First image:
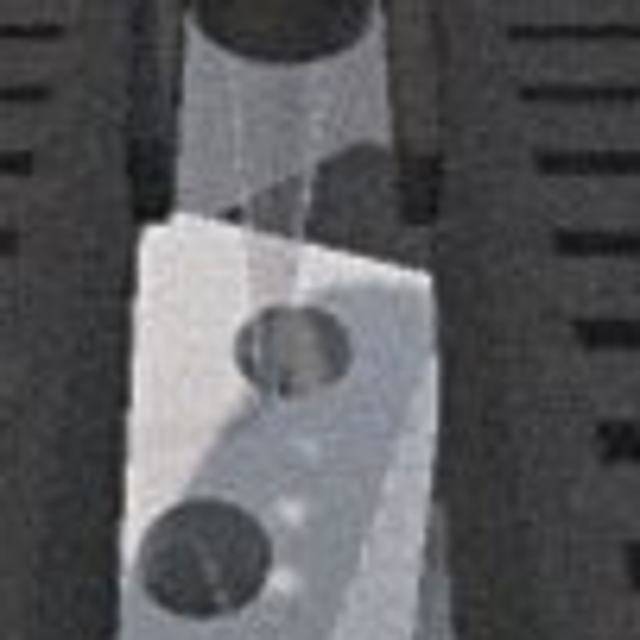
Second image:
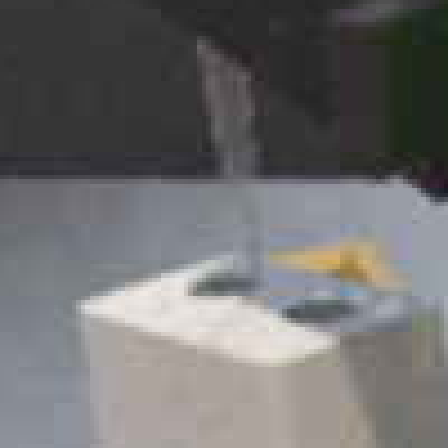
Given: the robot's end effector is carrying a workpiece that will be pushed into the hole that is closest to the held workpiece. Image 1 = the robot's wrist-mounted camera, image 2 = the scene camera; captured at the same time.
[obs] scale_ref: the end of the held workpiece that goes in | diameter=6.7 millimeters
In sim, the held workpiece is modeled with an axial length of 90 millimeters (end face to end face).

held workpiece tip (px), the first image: (267, 402)
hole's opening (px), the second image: (224, 286)
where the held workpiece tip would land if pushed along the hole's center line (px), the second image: (255, 294)

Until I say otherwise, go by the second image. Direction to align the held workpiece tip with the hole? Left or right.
left

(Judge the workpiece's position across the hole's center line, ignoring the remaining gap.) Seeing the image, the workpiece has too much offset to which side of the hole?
The right
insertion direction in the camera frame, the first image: [-0.01, 0.80, 0.60]
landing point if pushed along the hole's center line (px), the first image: (267, 411)

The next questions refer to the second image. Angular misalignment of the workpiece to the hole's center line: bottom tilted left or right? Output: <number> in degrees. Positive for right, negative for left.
0

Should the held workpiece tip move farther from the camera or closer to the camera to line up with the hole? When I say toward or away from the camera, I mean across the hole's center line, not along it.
farther
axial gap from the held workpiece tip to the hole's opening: 1.0 mm
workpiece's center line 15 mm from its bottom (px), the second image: (238, 165)
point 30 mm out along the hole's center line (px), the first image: (300, 55)
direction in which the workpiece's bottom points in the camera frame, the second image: [0.15, 0.95, 0.28]
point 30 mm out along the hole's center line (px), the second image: (192, 46)
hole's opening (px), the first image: (292, 349)
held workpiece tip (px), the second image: (254, 285)
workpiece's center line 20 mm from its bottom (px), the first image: (274, 210)
